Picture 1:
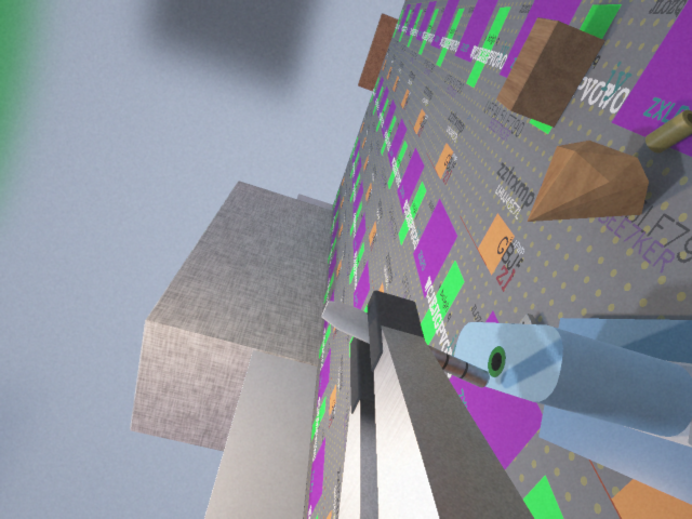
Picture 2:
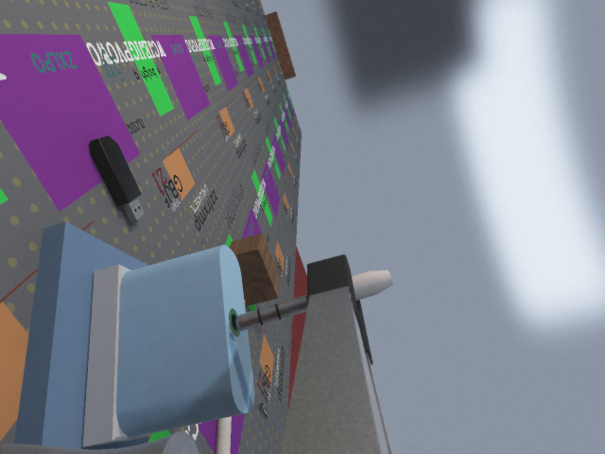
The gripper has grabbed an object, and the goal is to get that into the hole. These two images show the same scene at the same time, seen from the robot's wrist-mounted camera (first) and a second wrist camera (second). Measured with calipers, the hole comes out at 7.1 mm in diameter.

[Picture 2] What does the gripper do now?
Tilt the object's tail end 3° toward the bottom of the picture and 10° toward the viewer, pivoting on its tip. Move the object 0.8 mm toward the top of the picture and 8.1 mm away from the viewer. Then guide it straight in.
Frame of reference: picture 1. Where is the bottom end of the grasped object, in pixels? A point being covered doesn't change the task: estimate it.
x=486, y=380
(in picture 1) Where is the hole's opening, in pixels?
x=496, y=361
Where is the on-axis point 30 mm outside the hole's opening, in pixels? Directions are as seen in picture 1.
x=422, y=340
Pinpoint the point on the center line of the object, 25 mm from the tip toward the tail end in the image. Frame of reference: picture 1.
x=423, y=352
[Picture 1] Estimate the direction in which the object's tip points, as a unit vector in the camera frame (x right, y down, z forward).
[0.91, 0.41, 0.03]
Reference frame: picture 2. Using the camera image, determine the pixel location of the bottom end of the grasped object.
x=237, y=323
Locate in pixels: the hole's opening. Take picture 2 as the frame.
x=234, y=322
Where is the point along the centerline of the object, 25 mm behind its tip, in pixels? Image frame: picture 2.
x=297, y=305
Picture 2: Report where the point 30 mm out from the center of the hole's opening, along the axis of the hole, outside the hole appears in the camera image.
x=302, y=305
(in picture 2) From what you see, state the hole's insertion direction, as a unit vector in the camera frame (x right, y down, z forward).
[-0.95, 0.26, 0.14]
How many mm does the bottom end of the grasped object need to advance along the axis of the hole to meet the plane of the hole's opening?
4.1 mm
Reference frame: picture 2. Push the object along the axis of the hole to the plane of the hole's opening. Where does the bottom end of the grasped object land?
x=228, y=326
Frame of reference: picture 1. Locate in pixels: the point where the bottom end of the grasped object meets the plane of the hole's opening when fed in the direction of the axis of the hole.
x=496, y=383
